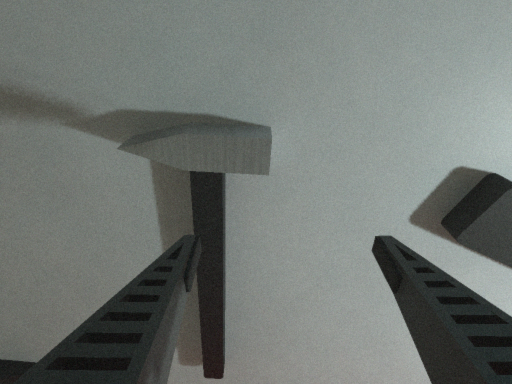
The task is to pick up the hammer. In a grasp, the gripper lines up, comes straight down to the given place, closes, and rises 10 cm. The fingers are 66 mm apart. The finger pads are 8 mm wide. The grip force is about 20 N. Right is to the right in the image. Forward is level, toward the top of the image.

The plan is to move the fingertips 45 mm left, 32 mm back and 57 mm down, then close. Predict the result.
The fingers miss it, and close on air.

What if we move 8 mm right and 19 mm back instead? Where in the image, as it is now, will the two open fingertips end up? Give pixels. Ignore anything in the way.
(223, 278) and (381, 279)

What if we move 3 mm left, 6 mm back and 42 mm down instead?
(210, 198) and (335, 198)

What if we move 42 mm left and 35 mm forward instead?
(63, 157) and (265, 156)

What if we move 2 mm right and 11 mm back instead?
(208, 262) and (372, 263)

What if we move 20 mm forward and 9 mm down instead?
(200, 185) and (375, 185)

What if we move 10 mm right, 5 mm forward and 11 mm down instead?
(228, 216) and (390, 217)

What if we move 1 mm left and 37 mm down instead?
(211, 194) and (344, 194)

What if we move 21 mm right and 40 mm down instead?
(257, 191) and (387, 191)
